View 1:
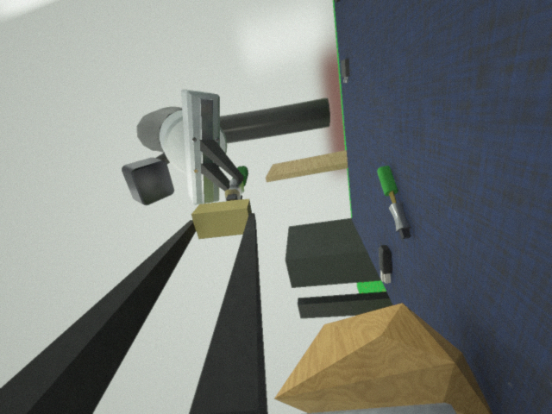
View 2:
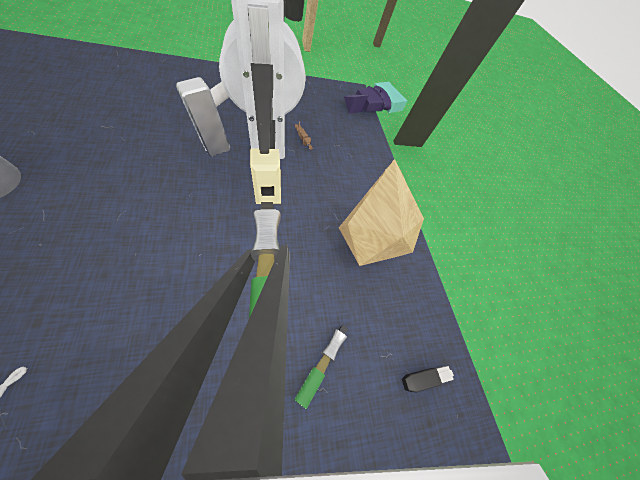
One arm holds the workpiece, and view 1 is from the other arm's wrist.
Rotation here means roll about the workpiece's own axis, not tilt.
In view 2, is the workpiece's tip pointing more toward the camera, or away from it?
Away

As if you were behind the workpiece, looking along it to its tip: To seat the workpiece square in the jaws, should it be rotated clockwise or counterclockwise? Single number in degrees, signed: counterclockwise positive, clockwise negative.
+12
